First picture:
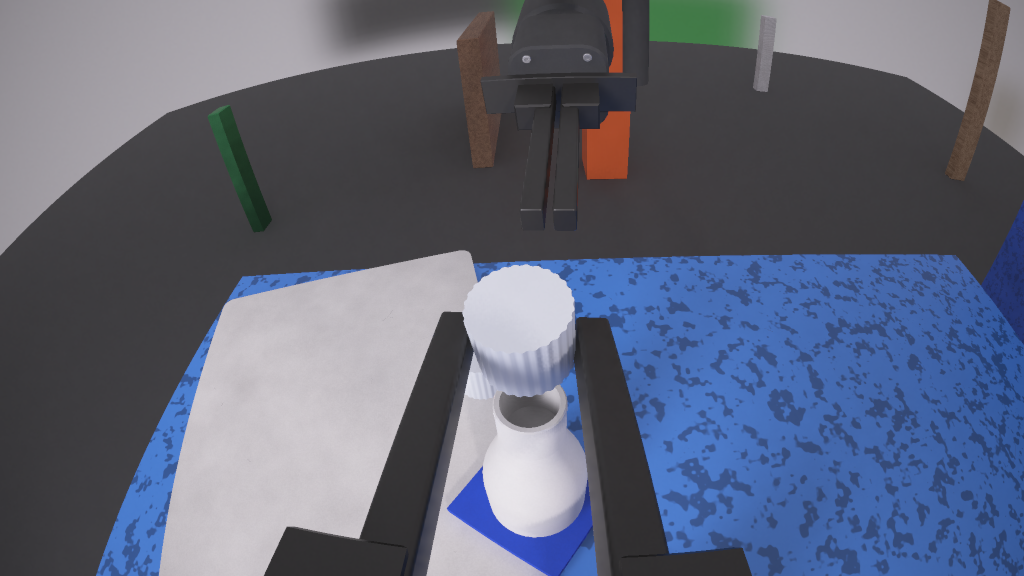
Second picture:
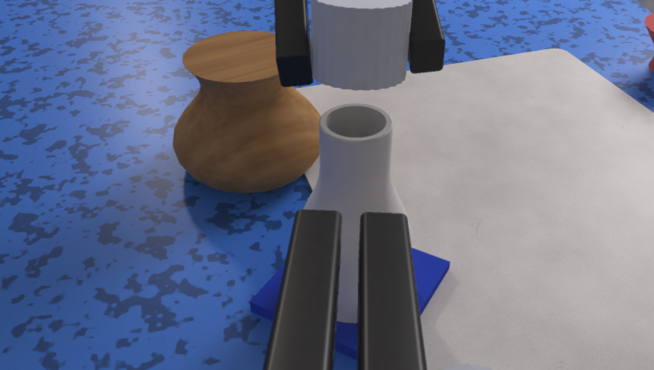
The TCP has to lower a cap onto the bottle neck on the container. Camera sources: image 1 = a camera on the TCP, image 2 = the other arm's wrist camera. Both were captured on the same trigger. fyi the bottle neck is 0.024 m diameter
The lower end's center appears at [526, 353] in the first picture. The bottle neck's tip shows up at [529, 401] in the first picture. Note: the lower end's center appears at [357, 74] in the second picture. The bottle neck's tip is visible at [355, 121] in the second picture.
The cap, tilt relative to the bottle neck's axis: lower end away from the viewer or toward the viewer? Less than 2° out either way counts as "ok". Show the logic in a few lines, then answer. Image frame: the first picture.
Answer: If it were straight, the cap would be seen about 41° from end-on
It's seen about 33° from end-on
Its rear end leans 41 - 33 = 8° toward the viewer, so its lower end points away from the viewer
Answer: away
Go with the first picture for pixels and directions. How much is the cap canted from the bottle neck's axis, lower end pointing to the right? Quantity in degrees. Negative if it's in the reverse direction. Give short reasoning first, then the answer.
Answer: Lower end at [526, 353]
20 mm back along its center line: [519, 312]
If it were straight, that would be at [522, 304]
The difference has a component of 4.2 px to the left
At about 3.83 px/mm, that's 4.2 / 3.83 = 1.1 mm
Its rear end leans asin(1.1 / 20) = 3° that way, so its lower end points to the right
Answer: +3
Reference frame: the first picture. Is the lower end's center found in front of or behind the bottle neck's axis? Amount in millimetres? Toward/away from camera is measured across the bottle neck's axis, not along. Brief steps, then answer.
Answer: The first picture: lower end at [526, 353], bottle neck at [529, 401]
The second picture: lower end at [357, 74], bottle neck at [355, 121]
Let g be the gap along the axis, d the offset away from the first picture's camera, and s the offset to the right in the first picture
s ≈ 0.3 mm
In the first picture it looks 14.1 mm out along the axis: 0.57 g + 0.82 d = 14.1
In the second picture it looks 14.1 mm out along the axis: 0.85 g - 0.51 d - 0.09 s = 14.1
Solving: g = 19.0 mm, d = 4.0 mm
Answer: behind, 4.0 mm
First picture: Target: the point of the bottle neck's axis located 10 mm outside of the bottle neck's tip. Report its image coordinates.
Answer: [528, 382]
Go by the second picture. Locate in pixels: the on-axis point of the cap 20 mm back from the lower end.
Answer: [361, 6]
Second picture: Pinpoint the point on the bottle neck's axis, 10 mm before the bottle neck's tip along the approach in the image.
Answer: [356, 93]
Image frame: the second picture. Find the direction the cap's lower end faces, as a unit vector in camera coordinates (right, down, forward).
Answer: [-0.02, 0.88, 0.48]
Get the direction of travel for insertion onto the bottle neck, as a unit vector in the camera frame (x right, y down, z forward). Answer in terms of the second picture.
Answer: [0.01, 0.80, 0.60]
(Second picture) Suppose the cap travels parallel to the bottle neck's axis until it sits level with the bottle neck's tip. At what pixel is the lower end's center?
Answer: [356, 127]
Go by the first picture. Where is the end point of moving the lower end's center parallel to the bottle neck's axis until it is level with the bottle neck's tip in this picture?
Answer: [529, 391]
